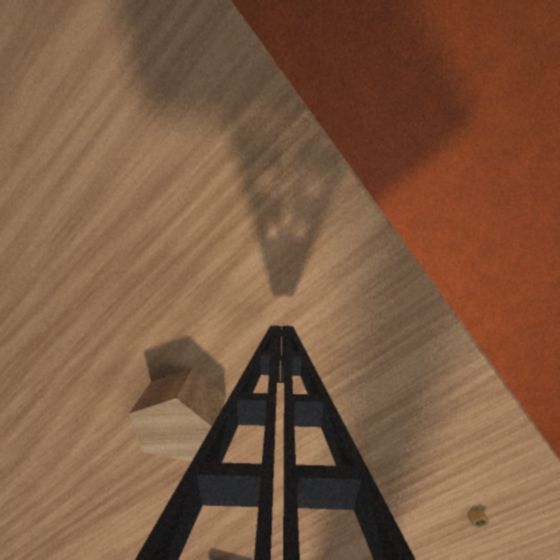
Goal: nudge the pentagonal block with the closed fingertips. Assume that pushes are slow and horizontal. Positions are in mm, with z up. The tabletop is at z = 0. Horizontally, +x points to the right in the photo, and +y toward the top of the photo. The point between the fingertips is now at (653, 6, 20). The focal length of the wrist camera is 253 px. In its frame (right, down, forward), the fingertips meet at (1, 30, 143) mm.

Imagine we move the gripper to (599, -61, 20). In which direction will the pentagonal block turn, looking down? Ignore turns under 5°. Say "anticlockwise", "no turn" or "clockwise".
clockwise

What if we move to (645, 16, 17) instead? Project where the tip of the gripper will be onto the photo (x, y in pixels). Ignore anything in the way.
(268, 314)

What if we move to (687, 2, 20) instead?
(341, 340)
